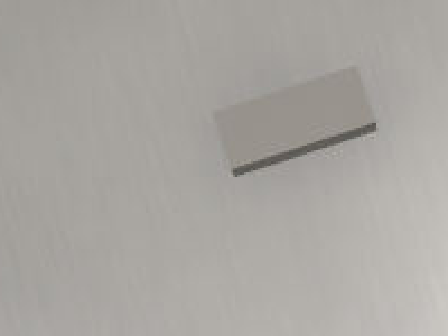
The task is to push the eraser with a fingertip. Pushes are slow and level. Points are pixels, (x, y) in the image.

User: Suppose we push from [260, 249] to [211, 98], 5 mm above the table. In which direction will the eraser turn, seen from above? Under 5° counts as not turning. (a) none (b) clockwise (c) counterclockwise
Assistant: b

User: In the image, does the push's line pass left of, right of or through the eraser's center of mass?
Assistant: Left of it

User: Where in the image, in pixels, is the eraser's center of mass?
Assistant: [295, 121]

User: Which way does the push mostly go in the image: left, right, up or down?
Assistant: up
